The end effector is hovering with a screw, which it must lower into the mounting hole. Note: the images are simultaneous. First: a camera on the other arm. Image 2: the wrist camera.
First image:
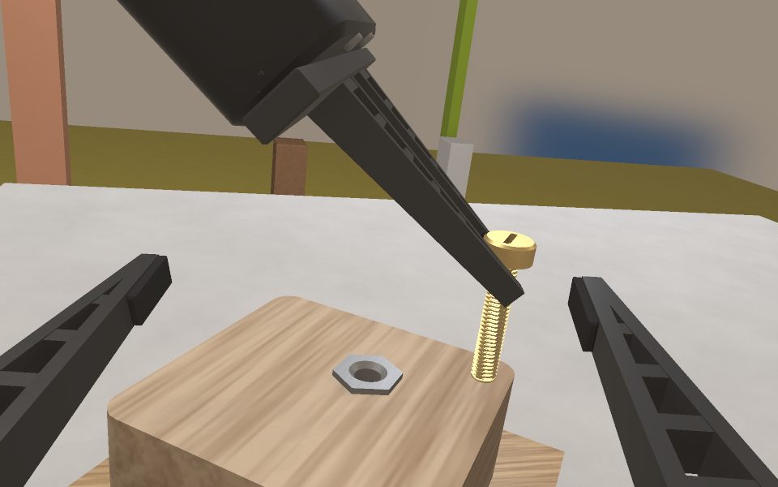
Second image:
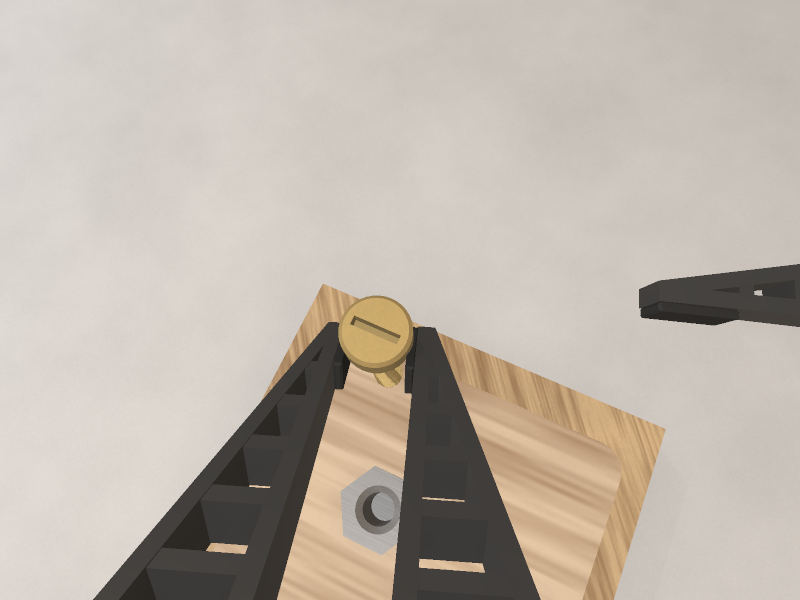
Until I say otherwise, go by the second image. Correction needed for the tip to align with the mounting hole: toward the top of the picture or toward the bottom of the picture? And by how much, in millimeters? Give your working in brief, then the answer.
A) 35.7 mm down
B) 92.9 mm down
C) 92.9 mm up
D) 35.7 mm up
Tip at [388, 373], mounting hole at [378, 509]
Gap along the axis ≈ 3.9 mm
Pushed straight in, it lands at [389, 376]
Its miss has a component of 132.8 px toward the top of the picture
Scale that way ≈ 3.72 px/mm
Offset = 132.8 / 3.72 = 35.7 mm
Answer: A

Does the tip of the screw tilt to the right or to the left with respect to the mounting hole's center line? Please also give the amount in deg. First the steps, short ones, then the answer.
Tip at [388, 373]
30 mm back along its center line: [381, 348]
If it were straight, that would be at [380, 348]
The difference has a component of 0.6 px to the right
At about 4.37 px/mm, that's 0.6 / 4.37 = 0.1 mm
Its rear end leans asin(0.1 / 30) = 0° that way
Answer: 0°

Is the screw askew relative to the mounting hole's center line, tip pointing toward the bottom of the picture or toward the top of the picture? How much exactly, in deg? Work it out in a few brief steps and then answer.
Tip at [388, 373]
30 mm back along its center line: [381, 348]
If it were straight, that would be at [380, 348]
The difference has a component of 0.0 px toward the bottom of the picture
At about 4.27 px/mm, that's 0.0 / 4.27 = 0.0 mm
Its rear end leans asin(0.0 / 30) = 0° that way
Answer: 0°
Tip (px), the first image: [483, 376]
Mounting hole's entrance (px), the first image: [368, 371]
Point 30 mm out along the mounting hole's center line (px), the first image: [378, 284]
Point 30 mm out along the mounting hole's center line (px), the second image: [366, 515]
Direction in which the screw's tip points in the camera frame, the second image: [0.04, 0.32, 0.95]
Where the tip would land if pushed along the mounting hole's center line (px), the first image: [480, 387]

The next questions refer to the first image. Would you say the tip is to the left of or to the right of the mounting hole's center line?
Right

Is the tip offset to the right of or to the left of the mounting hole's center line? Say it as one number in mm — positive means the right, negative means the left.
35.7
